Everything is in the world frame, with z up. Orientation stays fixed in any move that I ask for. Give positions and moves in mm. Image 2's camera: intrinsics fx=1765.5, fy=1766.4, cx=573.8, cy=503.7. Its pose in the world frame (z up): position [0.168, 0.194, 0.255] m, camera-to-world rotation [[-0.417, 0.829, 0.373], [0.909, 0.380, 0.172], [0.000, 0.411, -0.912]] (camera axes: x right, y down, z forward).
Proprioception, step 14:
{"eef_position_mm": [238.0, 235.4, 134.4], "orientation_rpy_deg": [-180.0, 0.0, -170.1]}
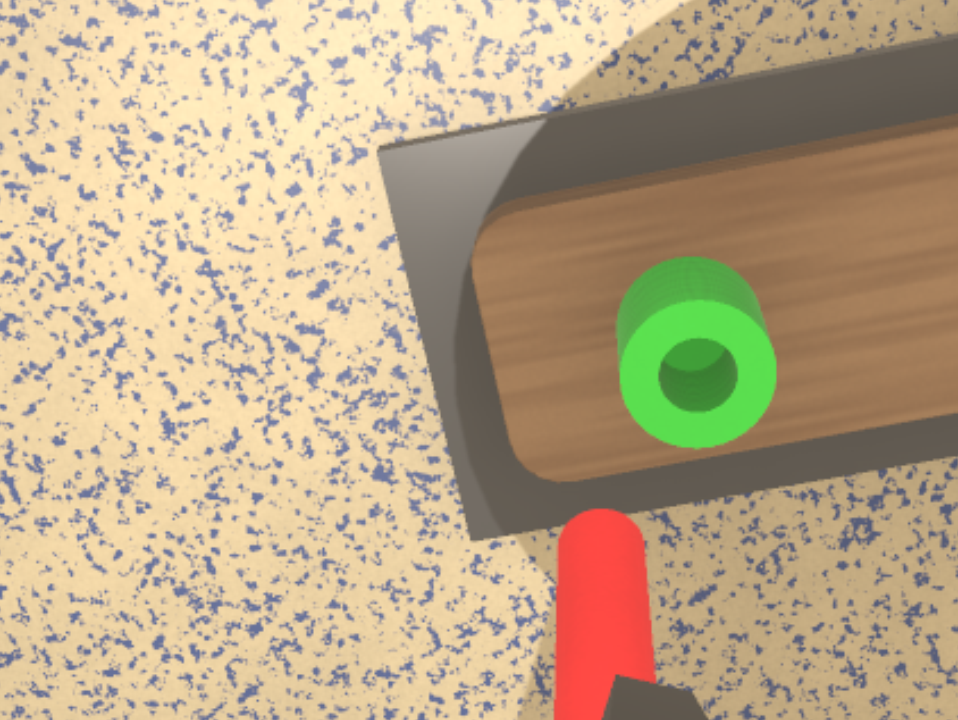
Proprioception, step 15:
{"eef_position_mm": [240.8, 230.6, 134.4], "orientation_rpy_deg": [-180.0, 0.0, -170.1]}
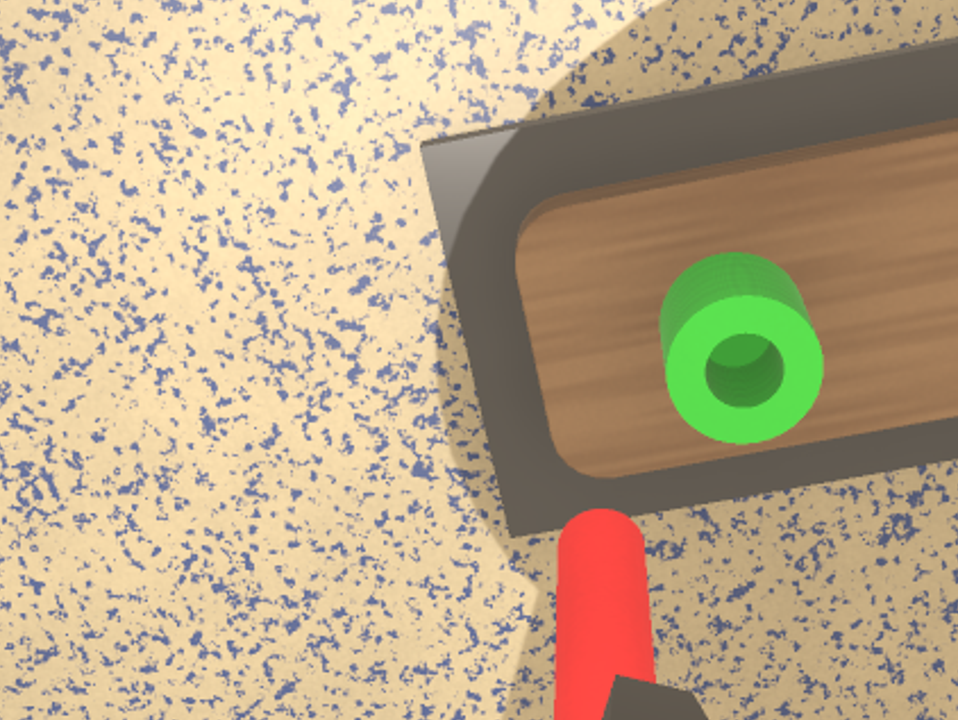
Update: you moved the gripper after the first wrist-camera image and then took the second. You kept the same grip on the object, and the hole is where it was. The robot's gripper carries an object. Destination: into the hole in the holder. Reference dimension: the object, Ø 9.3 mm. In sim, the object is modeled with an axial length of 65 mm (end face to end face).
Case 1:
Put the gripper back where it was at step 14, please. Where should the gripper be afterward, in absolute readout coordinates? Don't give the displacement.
[238.0, 235.4, 134.4]

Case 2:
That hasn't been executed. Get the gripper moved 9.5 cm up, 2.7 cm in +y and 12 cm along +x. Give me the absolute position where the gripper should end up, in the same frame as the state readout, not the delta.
[360.8, 257.6, 229.4]
